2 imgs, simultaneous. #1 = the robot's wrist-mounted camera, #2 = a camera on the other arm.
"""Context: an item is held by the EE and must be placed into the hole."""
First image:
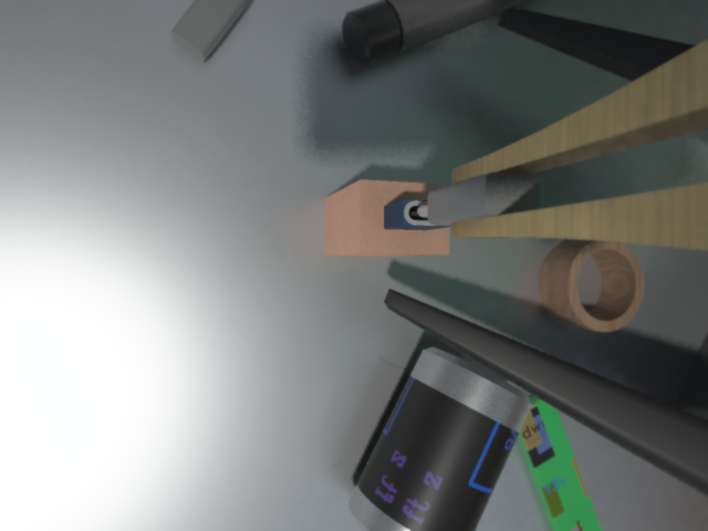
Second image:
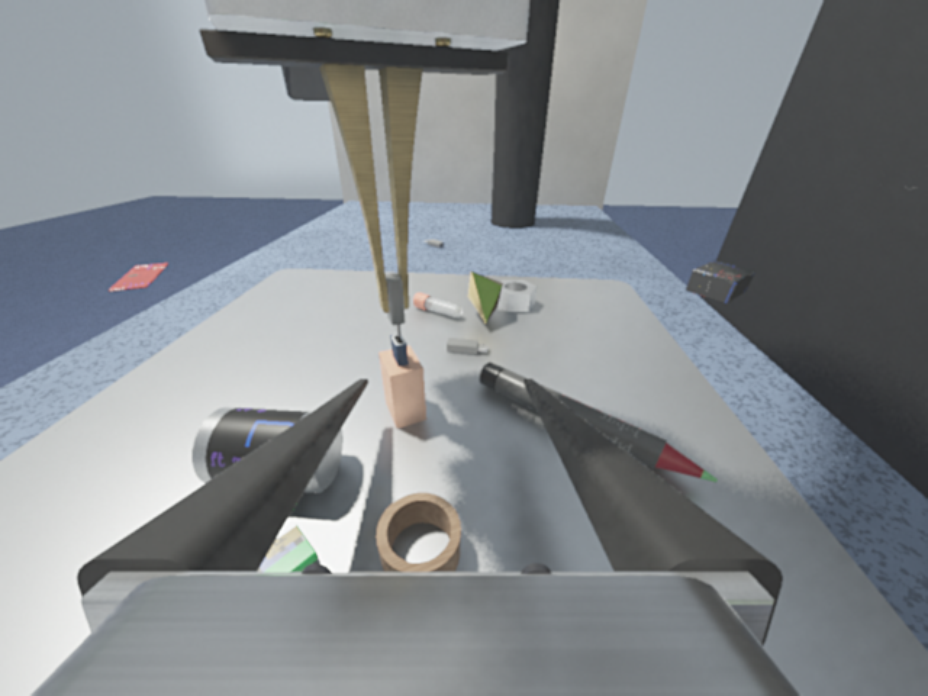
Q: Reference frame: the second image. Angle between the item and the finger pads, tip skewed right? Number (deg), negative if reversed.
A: 0

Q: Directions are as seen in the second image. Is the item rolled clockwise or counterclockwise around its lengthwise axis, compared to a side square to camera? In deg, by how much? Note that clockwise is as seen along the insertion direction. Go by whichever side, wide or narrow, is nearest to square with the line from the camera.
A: Unclear from this view: probably between 2° clockwise and 38° counterclockwise. I'd look again from closer, or from another side.

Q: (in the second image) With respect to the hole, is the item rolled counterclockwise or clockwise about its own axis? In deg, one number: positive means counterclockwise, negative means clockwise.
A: 0

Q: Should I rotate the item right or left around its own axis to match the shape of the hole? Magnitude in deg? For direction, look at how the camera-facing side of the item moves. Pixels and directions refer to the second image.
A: 0°

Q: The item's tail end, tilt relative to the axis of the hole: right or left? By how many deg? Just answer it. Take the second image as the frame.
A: 0°

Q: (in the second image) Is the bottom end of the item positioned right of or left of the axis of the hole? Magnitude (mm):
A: 0 mm
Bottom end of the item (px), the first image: [434, 211]
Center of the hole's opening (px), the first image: [427, 213]
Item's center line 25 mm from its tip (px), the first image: [499, 197]
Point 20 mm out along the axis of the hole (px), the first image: [473, 203]
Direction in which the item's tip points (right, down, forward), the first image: [-0.29, 0.00, 0.96]
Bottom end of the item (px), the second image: [397, 333]
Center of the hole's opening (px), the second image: [398, 339]
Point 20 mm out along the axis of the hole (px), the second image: [394, 303]
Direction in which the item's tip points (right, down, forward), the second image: [0.00, 0.84, 0.55]
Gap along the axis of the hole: 4 mm
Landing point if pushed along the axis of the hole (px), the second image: [398, 339]
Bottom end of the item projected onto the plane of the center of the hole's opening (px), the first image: [427, 213]
